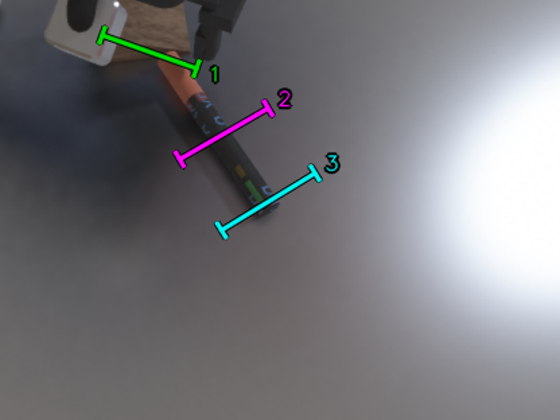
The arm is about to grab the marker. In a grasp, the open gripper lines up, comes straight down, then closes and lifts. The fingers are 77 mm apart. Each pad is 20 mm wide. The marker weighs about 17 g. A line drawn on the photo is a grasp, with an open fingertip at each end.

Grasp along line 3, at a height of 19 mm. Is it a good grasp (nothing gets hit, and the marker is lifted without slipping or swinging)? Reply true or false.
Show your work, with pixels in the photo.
Open fingertips: [221, 230] and [315, 173]
Way in: clear.
Between the pads: nothing. They close 3 mm short of it.
Answer: false
